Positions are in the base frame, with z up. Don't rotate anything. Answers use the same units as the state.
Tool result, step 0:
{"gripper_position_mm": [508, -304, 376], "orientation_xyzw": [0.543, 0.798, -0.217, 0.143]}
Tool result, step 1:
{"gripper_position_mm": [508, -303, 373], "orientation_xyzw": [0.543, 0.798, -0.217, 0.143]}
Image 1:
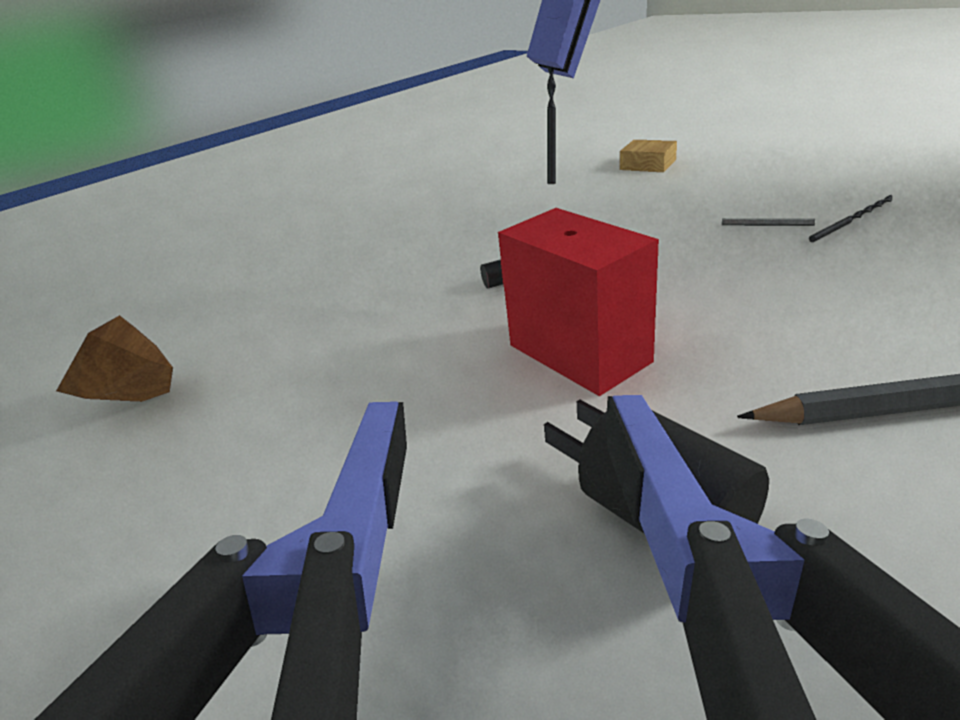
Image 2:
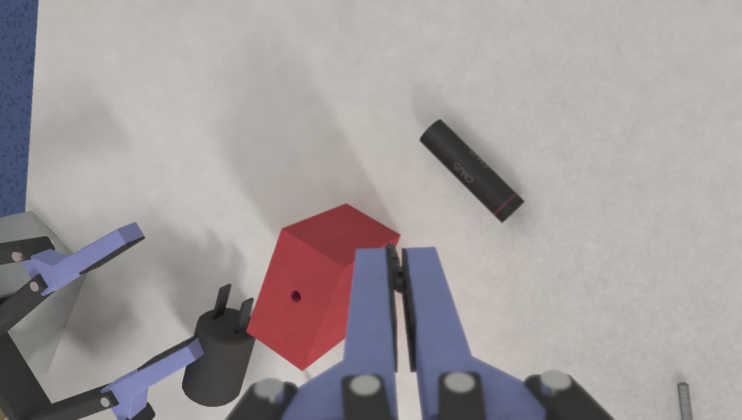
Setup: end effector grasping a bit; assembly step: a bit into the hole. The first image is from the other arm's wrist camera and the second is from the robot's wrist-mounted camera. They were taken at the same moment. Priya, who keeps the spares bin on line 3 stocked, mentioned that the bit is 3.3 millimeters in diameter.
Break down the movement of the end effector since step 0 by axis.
[0, 1, -3]
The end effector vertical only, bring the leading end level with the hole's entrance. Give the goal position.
[508, -303, 371]
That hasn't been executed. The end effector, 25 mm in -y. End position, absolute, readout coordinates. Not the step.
[508, -328, 373]
